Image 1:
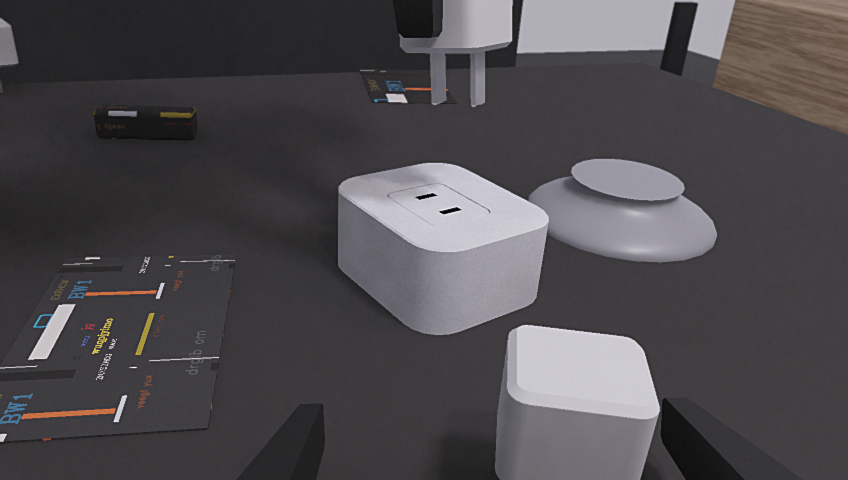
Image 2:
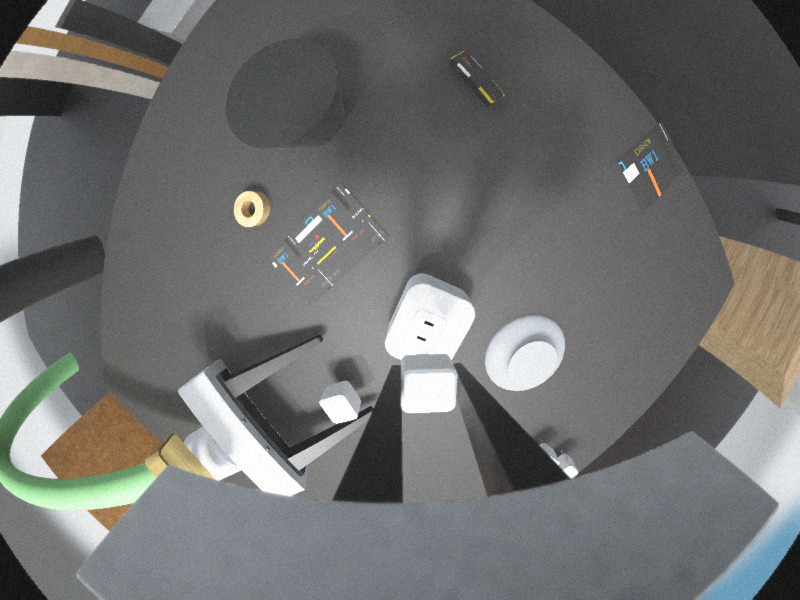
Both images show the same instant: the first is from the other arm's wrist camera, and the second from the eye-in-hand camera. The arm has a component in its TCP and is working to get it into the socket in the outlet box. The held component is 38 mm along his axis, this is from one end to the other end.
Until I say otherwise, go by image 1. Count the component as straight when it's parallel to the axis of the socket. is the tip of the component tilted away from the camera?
no
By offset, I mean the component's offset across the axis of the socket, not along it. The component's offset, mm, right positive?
3.6 mm
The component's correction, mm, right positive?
-3.6 mm
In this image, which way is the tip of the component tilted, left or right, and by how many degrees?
Right, 6 degrees
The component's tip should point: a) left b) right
a
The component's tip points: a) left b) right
b
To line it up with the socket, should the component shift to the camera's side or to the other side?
the other side
